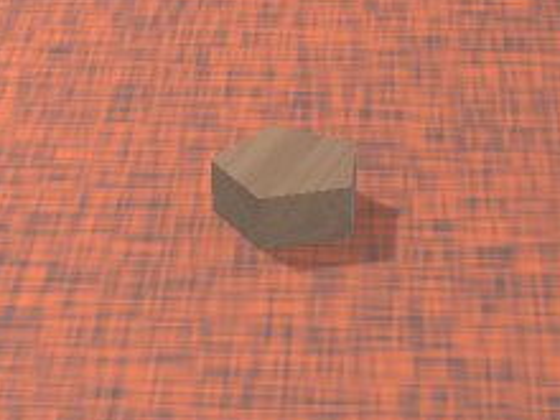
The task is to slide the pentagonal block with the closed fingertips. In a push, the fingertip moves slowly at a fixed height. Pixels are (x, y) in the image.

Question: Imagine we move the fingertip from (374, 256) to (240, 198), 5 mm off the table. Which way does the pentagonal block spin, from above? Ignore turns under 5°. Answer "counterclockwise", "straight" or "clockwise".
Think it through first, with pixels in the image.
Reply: In the image, it goes mostly left.
The center of mass is at (290, 187). Projected to the push's height, it's at (290, 194).
The push's line passes below the center of mass.
Pushing left, below the center of mass, turns it clockwise.
Answer: clockwise
